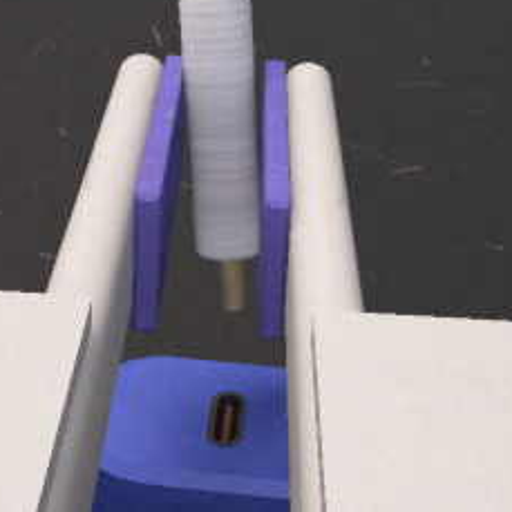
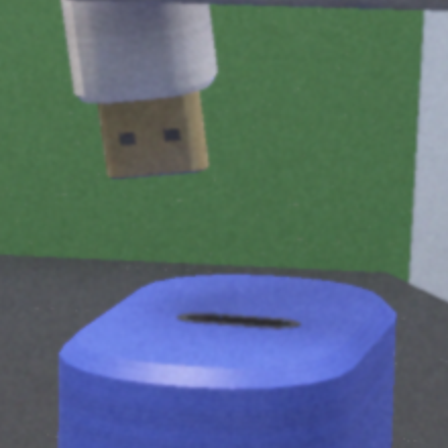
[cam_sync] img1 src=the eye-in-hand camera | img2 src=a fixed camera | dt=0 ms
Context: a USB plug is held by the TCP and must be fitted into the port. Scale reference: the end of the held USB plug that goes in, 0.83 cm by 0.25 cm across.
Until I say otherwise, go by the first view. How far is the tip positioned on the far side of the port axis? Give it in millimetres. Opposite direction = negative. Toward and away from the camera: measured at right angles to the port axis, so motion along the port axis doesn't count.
7

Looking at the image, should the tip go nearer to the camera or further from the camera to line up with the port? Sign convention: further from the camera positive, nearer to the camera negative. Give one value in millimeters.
-7

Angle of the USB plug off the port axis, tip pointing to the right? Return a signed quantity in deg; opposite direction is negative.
6

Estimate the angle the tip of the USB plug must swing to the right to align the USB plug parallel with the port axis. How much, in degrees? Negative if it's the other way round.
-6

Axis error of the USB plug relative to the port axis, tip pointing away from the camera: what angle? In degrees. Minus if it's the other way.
-7

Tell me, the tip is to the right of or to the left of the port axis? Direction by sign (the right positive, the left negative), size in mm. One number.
0

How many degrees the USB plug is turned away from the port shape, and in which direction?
3° counterclockwise

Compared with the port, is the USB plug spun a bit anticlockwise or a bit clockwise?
anticlockwise
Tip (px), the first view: (234,297)
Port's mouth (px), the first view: (227,418)
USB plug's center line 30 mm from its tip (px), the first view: (218,57)
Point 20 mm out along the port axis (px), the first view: (234,266)
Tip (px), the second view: (158,173)
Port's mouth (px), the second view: (238,321)
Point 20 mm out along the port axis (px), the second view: (243,75)
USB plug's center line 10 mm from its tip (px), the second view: (141,52)
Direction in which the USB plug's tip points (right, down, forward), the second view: [0.17, 0.96, 0.24]
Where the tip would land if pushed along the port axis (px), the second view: (155,315)
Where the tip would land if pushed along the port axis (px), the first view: (229,382)

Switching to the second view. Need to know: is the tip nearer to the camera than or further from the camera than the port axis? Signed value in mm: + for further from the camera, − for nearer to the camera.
1

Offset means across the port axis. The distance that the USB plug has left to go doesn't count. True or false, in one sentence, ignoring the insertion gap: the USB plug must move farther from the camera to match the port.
False, it must not move farther from the camera.
